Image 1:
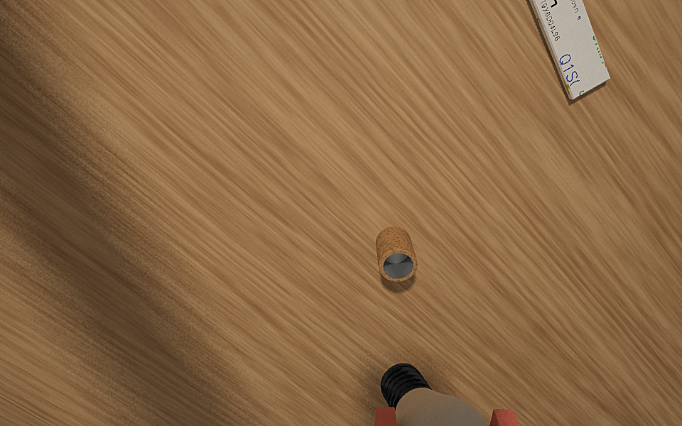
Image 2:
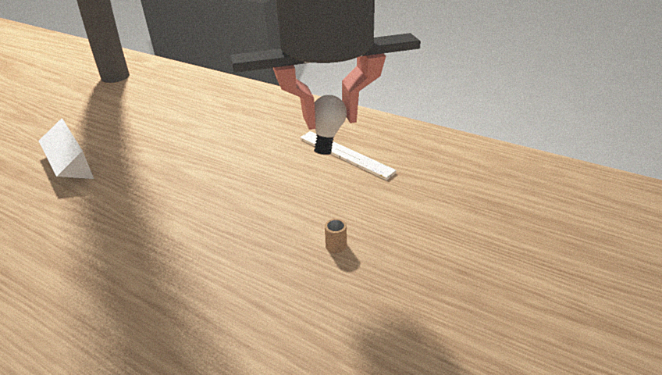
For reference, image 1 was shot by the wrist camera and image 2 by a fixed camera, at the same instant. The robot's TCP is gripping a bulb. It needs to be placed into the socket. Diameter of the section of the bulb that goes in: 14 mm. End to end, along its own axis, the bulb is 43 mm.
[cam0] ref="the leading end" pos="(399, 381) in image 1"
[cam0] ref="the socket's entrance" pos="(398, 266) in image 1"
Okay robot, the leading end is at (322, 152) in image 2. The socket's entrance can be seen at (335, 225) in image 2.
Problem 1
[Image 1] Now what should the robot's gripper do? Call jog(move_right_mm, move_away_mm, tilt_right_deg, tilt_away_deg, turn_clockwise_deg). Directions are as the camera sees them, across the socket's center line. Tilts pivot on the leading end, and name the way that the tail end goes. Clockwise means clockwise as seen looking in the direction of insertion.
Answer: jog(7.2, 4.4, -17, 10, 0)
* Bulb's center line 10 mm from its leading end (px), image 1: (412, 400)
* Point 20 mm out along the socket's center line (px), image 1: (403, 290)
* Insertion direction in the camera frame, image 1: [0.01, -0.43, 0.90]
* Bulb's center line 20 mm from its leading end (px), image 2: (326, 126)
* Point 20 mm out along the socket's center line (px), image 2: (335, 207)
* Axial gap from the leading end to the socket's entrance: 73.2 mm
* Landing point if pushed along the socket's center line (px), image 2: (325, 225)
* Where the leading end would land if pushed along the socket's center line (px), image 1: (381, 260)
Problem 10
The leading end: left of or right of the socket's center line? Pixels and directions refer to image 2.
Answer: Left
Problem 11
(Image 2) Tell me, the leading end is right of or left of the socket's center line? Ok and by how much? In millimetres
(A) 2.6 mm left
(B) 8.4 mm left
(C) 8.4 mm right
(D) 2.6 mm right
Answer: B
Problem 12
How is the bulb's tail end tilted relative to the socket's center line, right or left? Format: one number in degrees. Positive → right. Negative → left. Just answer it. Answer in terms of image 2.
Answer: +11
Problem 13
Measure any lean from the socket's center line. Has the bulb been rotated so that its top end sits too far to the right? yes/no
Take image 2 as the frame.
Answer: yes
